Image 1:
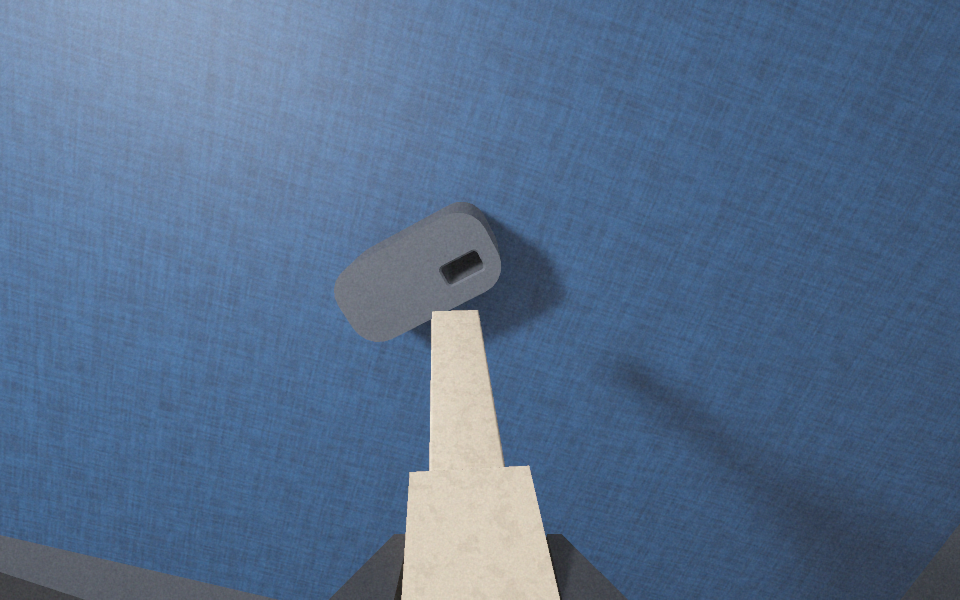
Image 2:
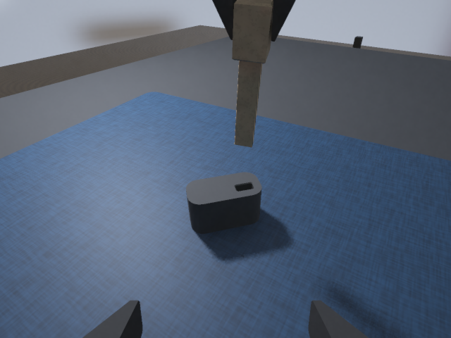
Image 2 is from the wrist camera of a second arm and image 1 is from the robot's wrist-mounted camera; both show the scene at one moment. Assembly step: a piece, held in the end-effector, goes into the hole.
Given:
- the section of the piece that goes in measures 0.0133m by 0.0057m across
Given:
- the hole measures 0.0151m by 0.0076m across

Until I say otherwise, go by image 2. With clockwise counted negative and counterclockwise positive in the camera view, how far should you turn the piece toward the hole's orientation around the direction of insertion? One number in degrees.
+28°
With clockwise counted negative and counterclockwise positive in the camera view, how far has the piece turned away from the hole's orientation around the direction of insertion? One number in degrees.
-28°
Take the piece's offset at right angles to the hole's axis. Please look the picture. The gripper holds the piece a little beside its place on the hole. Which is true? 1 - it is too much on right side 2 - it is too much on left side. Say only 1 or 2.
2
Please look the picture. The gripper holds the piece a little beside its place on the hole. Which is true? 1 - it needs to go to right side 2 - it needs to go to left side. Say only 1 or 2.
1
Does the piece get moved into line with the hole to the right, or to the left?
right
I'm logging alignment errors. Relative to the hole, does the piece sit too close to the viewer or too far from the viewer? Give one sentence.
It sits too close to the viewer.
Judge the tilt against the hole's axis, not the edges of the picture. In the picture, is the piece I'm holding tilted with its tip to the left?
Yes
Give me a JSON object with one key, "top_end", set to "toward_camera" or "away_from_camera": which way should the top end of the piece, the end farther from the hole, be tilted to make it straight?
{"top_end": "away_from_camera"}
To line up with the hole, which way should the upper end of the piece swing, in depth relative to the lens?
Away from the lens
